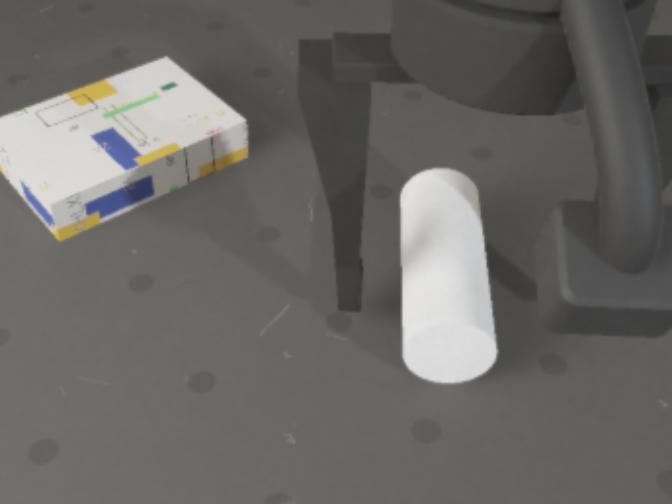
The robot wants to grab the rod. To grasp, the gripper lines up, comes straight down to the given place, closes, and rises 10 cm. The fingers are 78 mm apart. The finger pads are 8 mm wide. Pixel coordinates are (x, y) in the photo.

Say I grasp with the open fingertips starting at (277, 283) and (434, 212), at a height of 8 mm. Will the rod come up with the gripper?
No.
